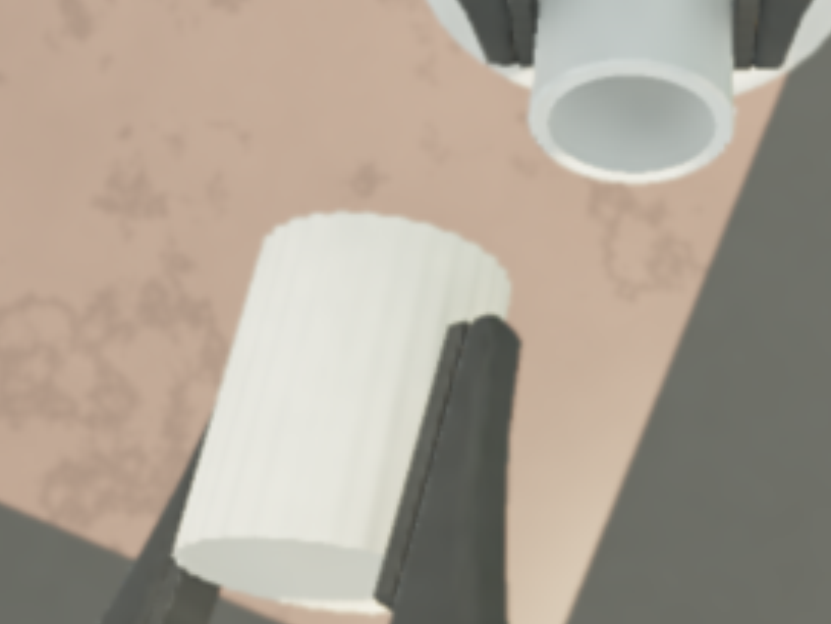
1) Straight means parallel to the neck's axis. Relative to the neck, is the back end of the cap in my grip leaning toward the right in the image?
No
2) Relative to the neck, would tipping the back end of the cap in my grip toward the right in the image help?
Yes
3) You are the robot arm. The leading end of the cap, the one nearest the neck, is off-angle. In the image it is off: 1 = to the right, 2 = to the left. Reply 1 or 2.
1
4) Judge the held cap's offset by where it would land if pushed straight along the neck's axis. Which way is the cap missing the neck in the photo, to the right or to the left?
It's missing it to the left.
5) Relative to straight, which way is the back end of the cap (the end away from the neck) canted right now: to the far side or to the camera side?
Far side
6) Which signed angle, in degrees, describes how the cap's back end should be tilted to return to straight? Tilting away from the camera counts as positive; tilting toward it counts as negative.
-4°
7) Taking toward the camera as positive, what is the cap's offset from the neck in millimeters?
-16.6 mm
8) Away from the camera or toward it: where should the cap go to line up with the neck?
Toward it
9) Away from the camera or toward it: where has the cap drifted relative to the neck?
Away from it
